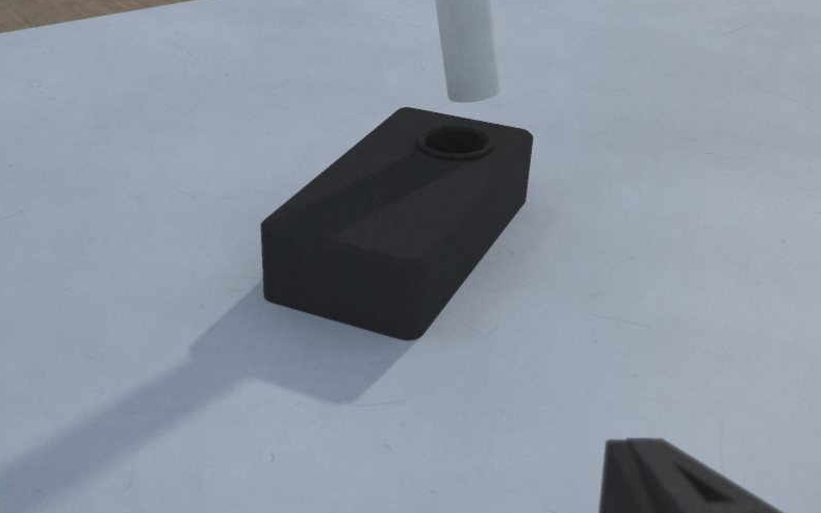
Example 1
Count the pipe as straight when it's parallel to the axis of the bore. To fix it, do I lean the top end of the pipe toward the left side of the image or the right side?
Right side

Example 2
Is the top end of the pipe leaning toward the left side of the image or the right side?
Left side

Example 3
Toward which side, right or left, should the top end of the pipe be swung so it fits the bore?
right

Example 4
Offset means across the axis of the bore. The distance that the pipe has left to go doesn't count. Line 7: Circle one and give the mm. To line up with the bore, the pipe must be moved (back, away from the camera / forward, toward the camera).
Forward, toward the camera, 7.0 mm

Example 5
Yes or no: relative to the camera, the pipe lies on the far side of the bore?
Yes

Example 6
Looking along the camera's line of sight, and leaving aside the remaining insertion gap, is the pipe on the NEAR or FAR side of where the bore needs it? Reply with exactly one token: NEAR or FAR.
FAR

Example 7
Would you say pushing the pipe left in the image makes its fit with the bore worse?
No

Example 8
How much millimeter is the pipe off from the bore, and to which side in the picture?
4.2 mm to the right

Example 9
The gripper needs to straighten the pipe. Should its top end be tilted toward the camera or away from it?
toward

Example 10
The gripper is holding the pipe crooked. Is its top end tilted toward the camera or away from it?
away

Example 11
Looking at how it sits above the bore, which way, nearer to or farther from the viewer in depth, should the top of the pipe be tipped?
Toward the viewer
